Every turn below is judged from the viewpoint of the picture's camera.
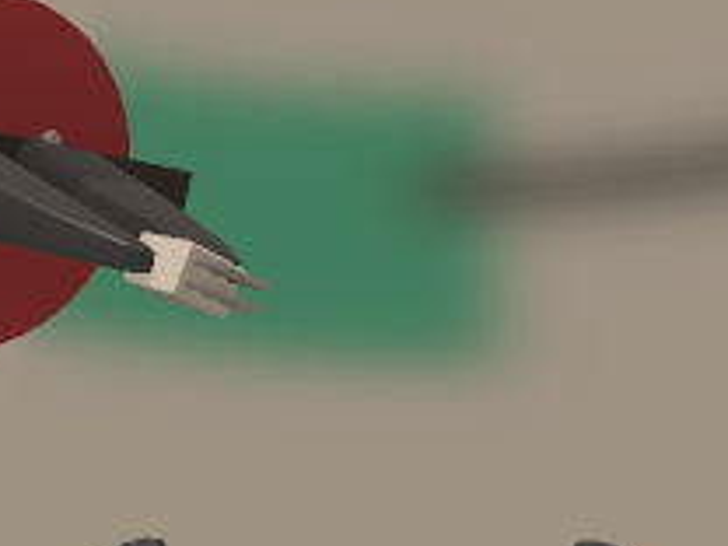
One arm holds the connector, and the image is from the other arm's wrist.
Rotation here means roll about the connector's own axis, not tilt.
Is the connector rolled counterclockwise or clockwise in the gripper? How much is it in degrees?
clockwise, 15.6°
